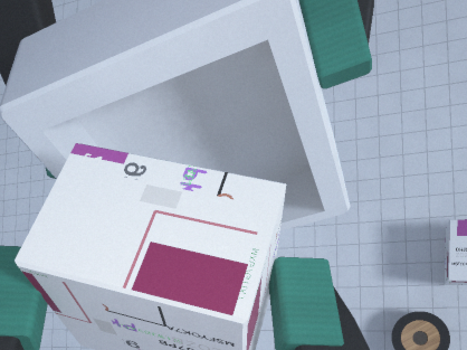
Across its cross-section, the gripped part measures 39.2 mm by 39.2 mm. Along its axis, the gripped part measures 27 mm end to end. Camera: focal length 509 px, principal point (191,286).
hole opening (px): (195,174)
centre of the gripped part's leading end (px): (187,222)
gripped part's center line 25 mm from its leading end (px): (147,328)
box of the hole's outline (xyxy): [41, 39, 324, 258]
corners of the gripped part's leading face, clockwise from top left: (80,143), (283,183), (270,284), (122,248)
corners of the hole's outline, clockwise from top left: (41,130), (268,39), (324,211), (150,258)
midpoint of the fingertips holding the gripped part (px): (162,263)
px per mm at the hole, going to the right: 4.6
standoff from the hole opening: 10.4 mm
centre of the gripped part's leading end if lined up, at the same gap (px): (196,210)
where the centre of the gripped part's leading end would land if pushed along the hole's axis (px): (187,186)
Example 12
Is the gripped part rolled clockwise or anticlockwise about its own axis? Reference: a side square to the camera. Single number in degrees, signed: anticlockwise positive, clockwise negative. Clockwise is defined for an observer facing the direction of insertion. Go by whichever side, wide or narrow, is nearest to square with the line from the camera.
16
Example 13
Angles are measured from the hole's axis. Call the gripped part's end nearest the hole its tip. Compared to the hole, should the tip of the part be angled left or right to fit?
Left.
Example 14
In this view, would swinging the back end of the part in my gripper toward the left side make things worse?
Yes
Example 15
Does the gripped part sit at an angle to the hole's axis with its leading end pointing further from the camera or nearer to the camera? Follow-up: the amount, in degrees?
nearer, 8°
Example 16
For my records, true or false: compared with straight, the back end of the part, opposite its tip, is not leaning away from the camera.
False
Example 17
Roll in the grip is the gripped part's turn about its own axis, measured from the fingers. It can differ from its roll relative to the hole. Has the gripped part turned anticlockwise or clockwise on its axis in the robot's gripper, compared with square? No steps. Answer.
anticlockwise
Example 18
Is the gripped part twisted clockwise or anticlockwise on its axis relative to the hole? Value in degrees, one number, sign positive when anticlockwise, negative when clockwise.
-20
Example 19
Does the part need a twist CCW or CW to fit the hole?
It needs a 20° twist CCW.
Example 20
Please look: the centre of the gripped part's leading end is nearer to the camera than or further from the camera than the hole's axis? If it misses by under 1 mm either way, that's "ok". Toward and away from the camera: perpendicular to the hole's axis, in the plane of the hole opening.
further
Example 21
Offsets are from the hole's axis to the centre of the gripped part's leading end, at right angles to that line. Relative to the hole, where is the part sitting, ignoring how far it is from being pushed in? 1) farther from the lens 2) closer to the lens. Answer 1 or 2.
1
